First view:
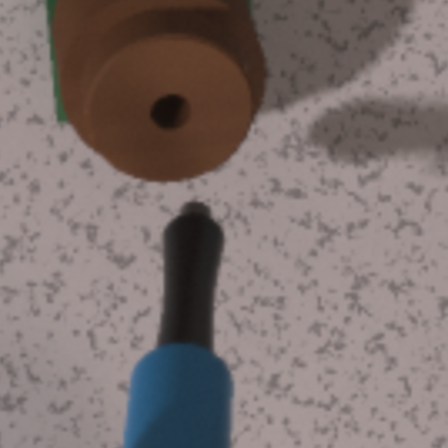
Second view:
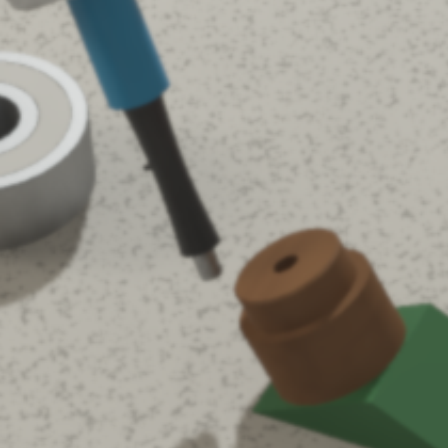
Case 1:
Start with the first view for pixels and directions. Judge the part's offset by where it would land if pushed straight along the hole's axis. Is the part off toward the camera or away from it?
away
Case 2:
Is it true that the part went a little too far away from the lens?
Yes
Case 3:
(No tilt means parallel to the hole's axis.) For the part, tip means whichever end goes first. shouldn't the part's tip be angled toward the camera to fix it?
yes
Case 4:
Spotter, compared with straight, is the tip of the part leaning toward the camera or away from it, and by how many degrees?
Away from the camera, 4°
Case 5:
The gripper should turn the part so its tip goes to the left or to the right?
So the tip goes to the left.
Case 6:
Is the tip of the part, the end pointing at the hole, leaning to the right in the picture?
Yes
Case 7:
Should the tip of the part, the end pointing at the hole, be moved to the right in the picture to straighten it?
No
